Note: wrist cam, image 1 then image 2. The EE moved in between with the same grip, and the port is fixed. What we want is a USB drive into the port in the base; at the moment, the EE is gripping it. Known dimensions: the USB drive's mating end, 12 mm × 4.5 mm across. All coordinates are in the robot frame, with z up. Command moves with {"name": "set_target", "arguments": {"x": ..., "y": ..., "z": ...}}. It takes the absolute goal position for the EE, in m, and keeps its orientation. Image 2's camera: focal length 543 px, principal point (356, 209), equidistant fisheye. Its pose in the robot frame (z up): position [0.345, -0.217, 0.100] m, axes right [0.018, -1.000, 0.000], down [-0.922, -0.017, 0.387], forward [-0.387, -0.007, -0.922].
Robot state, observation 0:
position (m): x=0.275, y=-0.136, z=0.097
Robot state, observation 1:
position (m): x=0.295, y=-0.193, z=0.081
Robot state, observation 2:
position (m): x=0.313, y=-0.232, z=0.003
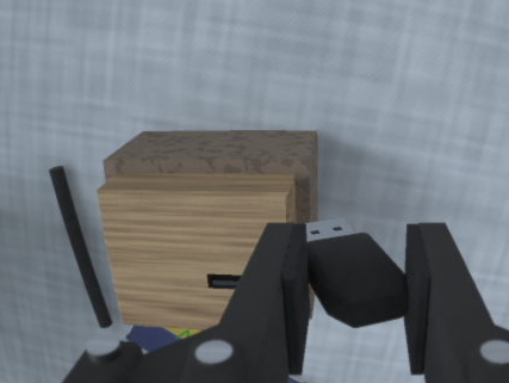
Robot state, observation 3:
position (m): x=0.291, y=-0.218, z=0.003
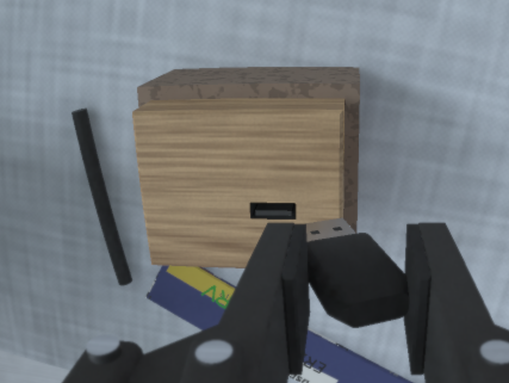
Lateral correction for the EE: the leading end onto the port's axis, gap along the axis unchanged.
{"name": "set_target", "arguments": {"x": 0.290, "y": -0.205, "z": 0.003}}
